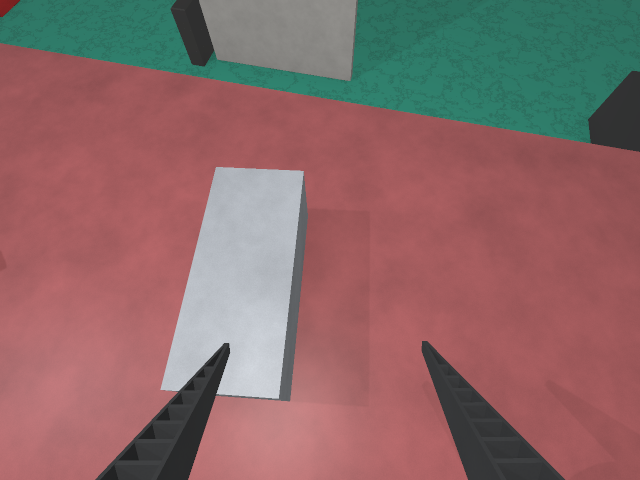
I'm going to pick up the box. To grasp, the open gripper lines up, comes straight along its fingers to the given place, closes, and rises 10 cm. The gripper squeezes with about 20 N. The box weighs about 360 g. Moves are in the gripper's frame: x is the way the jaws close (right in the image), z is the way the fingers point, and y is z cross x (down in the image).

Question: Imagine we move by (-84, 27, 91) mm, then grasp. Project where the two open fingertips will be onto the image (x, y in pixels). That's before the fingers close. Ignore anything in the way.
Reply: (157, 307) and (283, 305)

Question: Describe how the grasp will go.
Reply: A finger hits the box on the way in.
